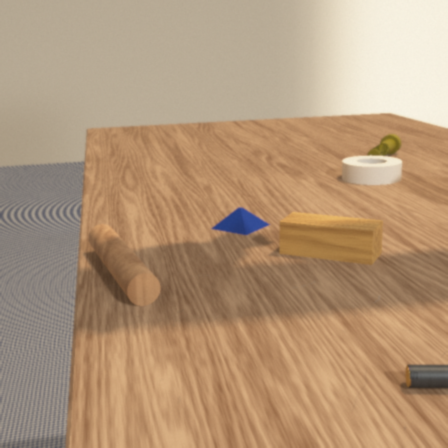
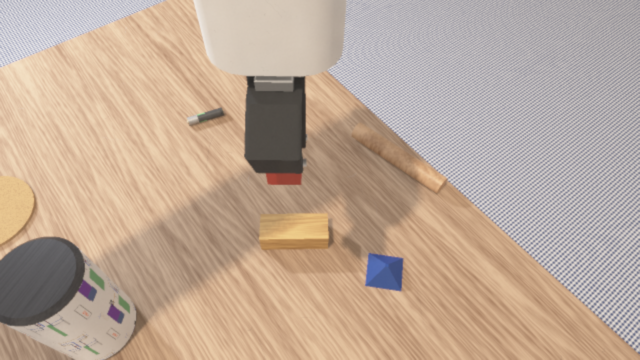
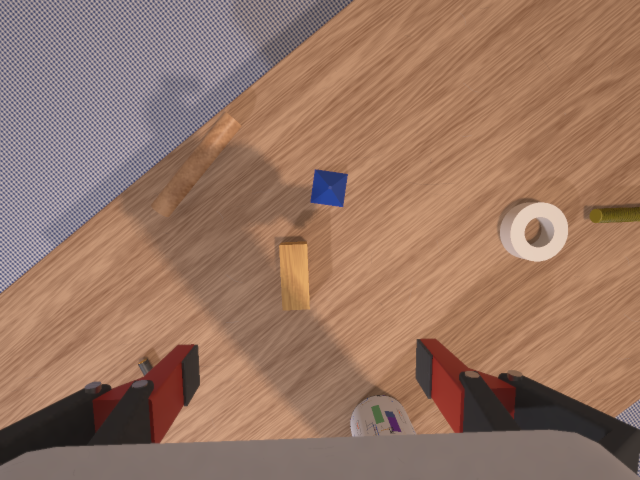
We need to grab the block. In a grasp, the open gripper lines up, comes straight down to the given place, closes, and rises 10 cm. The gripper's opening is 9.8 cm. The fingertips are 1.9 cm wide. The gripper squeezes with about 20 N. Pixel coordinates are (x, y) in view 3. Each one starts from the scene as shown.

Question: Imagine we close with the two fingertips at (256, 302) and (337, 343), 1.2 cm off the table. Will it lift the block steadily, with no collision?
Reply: No

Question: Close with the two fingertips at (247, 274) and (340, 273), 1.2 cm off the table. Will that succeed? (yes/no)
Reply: yes

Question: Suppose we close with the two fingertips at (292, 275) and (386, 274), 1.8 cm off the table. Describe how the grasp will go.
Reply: A finger hits the block on the way in.
